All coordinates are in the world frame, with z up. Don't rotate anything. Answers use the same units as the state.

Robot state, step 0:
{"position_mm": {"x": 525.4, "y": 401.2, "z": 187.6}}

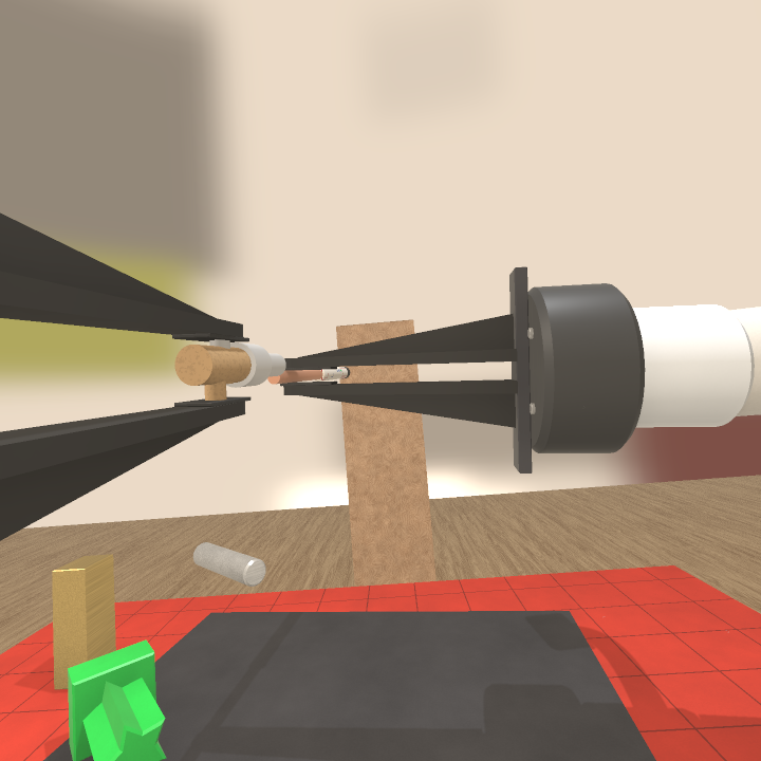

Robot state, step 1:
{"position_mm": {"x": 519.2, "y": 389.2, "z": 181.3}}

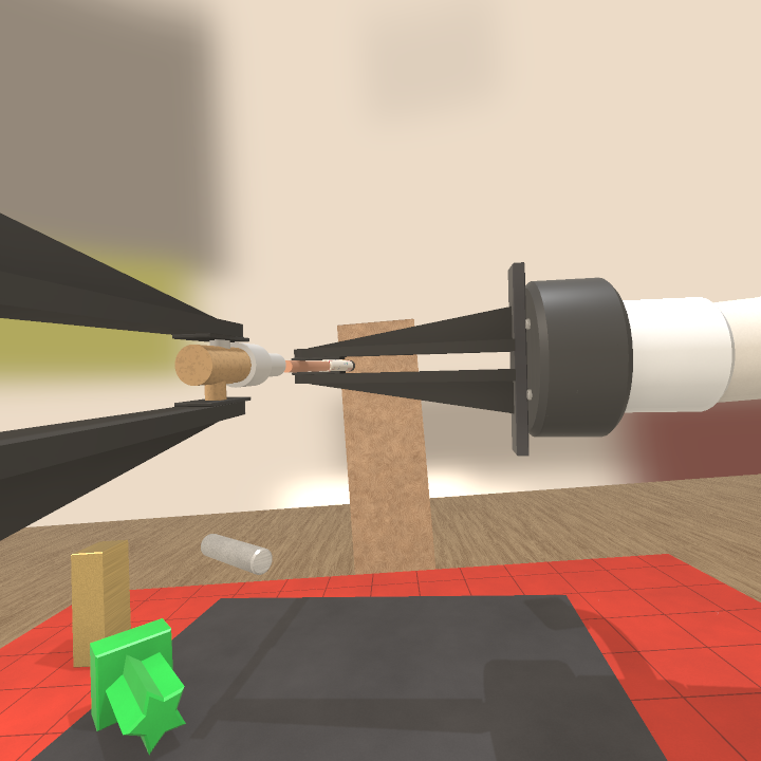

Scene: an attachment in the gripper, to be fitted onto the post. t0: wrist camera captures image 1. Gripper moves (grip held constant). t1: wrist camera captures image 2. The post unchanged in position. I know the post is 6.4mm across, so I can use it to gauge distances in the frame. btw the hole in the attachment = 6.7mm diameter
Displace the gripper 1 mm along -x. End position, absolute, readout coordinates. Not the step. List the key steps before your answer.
Now at {"x": 519.2, "y": 389.2, "z": 181.3}
Move by {"x": -1.0, "y": 0.0, "z": 0.0}
x: 519.2 - 1.0 = 518.2
y: 389.2 + 0.0 = 389.2
z: 181.3 + 0.0 = 181.3
Answer: {"x": 518.2, "y": 389.2, "z": 181.3}
